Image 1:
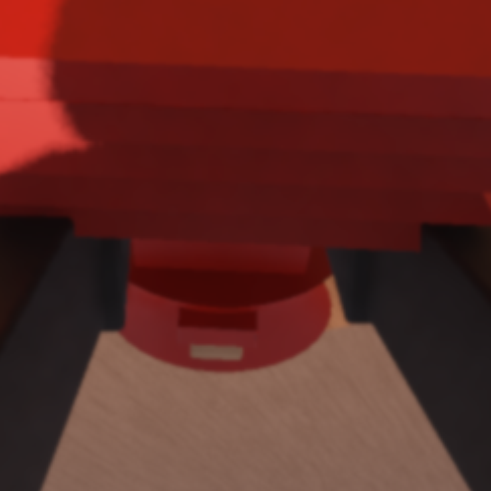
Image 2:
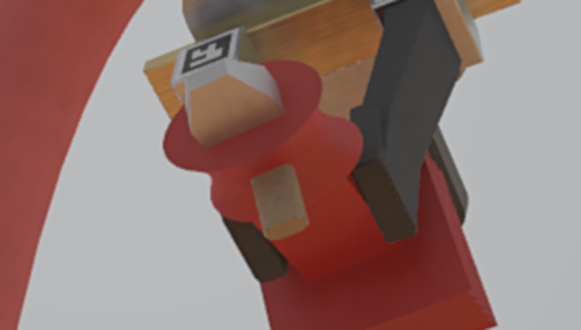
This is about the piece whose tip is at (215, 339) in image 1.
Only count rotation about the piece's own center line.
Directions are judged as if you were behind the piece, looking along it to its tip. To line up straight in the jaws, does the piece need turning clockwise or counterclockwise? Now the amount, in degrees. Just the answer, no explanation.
4.6° counterclockwise
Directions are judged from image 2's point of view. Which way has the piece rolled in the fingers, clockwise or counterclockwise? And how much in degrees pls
4.6° counterclockwise
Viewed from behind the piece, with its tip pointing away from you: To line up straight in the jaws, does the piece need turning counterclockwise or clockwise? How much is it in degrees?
4.6° counterclockwise
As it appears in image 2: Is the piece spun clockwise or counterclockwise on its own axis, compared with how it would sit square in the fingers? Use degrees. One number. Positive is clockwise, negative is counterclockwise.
-4.6
